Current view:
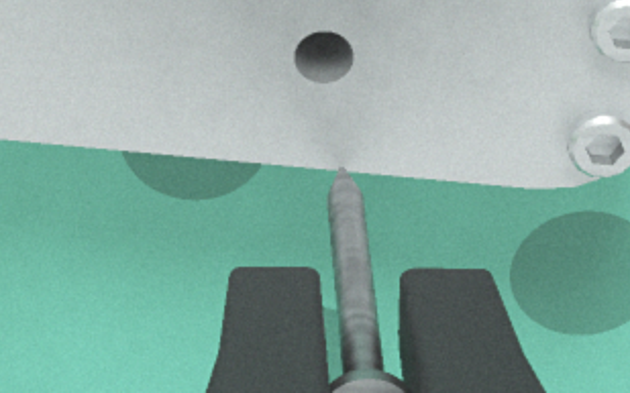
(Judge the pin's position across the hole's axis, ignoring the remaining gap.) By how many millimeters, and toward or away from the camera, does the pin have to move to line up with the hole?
10.0 mm toward the camera.
